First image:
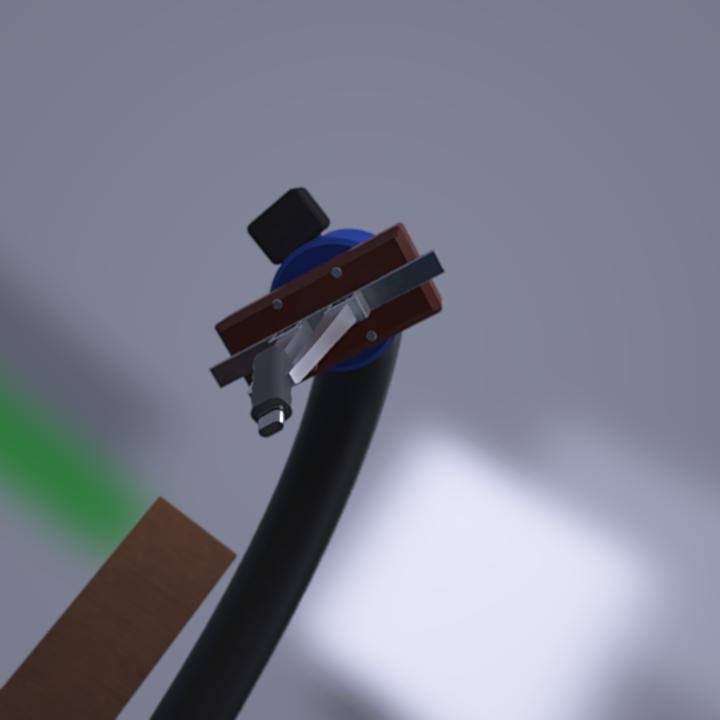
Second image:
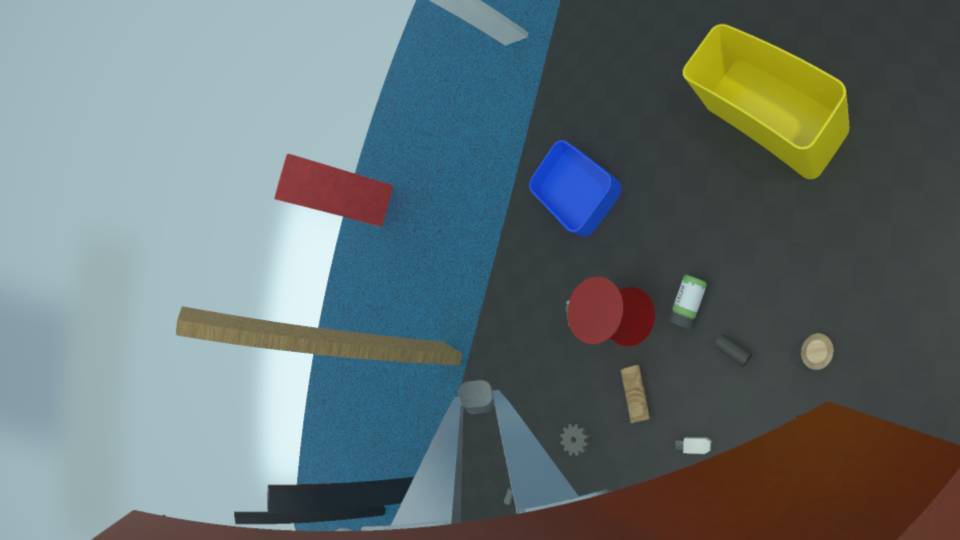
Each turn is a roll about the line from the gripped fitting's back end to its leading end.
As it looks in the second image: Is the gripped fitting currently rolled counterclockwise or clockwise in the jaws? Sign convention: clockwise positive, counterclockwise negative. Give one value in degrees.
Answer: 3

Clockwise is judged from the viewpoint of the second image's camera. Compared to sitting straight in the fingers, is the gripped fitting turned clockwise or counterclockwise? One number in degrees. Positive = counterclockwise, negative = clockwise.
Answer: -3
